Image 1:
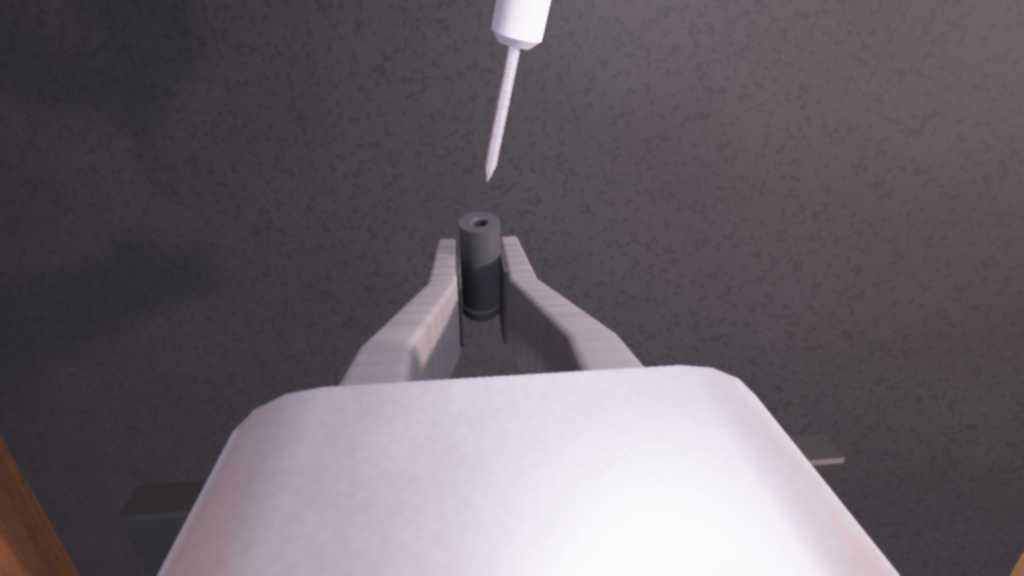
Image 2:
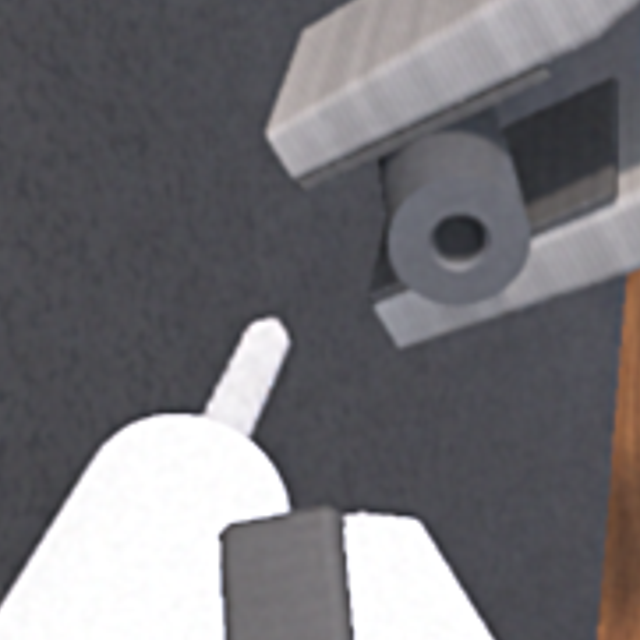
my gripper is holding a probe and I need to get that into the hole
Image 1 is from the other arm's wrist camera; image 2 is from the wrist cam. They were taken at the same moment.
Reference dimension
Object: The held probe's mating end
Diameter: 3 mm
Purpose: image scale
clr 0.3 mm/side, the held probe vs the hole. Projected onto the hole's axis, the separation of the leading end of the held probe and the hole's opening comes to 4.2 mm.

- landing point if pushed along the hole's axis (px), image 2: [275, 297]
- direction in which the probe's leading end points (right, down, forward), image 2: [0.22, -0.27, 0.94]
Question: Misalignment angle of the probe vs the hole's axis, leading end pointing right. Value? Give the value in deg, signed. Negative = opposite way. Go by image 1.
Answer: -11
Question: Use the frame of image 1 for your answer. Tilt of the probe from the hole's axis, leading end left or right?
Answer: left
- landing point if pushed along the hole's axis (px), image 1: [487, 195]
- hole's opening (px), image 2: [459, 242]
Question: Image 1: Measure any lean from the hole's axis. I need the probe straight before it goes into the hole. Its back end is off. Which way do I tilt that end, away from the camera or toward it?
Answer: Toward the camera.
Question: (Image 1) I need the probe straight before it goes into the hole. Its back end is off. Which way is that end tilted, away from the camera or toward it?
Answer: Away from the camera.
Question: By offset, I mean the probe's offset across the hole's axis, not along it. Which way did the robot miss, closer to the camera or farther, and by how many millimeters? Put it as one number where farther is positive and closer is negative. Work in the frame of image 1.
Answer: +14 mm
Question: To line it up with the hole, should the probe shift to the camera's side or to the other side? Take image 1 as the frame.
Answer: the camera's side
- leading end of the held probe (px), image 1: [487, 181]
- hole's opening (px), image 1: [479, 222]
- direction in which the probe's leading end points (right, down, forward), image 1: [-0.21, 0.81, 0.55]
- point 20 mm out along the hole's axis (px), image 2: [484, 372]
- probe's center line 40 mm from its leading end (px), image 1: [521, 8]
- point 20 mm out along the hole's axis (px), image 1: [477, 141]
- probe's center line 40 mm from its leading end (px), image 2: [165, 555]
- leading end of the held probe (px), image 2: [275, 322]
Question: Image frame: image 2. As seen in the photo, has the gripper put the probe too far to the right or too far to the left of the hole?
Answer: It has put it too far to the left.
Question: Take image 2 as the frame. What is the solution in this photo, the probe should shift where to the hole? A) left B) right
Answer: B
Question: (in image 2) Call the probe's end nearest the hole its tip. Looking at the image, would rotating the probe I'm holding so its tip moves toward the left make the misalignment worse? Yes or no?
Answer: No
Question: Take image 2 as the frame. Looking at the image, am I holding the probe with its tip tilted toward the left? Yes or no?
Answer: No
